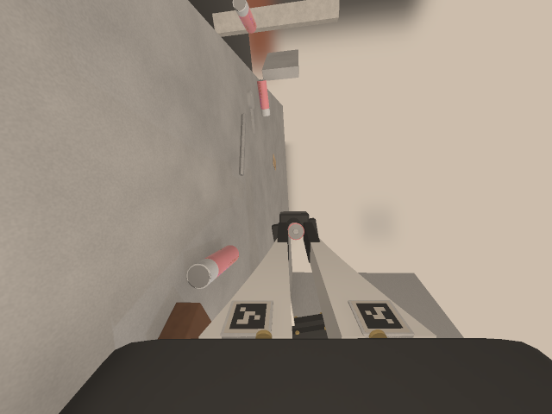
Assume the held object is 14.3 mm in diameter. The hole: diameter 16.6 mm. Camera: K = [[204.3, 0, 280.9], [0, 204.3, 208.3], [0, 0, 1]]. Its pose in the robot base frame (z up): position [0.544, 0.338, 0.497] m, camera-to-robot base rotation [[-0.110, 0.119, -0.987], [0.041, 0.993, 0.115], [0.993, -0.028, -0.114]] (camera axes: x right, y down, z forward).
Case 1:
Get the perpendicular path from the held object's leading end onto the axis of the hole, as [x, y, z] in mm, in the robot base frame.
[0.1, -2.4, -0.5]

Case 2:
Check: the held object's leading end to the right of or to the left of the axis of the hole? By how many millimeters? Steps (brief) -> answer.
Tip at [294, 228], hole at [293, 225]
Gap along the axis ≈ 9.8 mm
Pushed straight in, it lands at [294, 227]
Its miss has a component of 0.6 px to the right
Scale that way ≈ 0.88 px/mm
Offset = 0.6 / 0.88 = 0.7 mm
So: right, 0.7 mm

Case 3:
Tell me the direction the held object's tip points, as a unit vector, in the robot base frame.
[-0.98, 0.17, -0.07]

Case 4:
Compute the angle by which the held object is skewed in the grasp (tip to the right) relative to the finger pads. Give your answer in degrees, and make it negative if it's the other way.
2

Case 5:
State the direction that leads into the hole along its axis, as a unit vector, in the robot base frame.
[-1.00, 0.00, -0.10]

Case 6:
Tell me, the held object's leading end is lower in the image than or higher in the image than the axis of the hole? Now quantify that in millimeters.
lower, 2.4 mm

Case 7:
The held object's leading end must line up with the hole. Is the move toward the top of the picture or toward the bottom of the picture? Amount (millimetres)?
up, 2.4 mm

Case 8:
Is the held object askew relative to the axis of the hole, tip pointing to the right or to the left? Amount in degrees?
right, 2 degrees

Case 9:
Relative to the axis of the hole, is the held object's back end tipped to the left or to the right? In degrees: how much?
left, 2 degrees

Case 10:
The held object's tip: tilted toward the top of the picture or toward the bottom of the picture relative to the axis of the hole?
down

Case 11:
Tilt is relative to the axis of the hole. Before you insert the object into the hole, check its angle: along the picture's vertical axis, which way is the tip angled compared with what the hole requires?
Down

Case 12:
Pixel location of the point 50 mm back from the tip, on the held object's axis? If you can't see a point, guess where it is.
[295, 231]

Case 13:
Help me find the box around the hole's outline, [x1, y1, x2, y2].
[286, 217, 300, 232]

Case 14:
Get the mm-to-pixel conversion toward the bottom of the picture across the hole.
0.9

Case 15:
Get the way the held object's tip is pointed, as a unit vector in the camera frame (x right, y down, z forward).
[0.04, 0.05, 1.00]

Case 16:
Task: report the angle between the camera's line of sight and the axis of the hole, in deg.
11 degrees

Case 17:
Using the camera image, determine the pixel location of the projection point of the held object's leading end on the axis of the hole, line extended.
[294, 226]

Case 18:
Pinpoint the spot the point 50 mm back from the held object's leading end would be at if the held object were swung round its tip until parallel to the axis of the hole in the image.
[297, 241]
